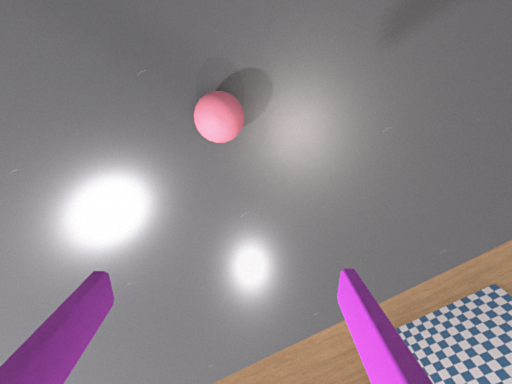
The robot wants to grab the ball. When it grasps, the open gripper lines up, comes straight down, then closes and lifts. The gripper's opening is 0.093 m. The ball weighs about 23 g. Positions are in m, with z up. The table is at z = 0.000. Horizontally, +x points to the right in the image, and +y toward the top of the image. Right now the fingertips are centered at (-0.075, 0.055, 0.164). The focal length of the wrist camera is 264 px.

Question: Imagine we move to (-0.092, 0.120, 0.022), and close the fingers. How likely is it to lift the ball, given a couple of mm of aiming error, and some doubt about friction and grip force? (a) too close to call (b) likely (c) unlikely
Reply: b

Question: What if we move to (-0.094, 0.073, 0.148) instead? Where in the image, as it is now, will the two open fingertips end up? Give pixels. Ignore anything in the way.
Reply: (78, 228) and (289, 227)

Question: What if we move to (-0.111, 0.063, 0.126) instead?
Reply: (73, 225) and (250, 224)

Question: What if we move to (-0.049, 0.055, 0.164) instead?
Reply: (176, 285) and (401, 283)

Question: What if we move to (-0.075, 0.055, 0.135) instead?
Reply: (139, 248) and (321, 246)

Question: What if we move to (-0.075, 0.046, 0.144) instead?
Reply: (135, 273) and (324, 271)

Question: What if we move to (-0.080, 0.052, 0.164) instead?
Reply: (99, 291) and (325, 289)
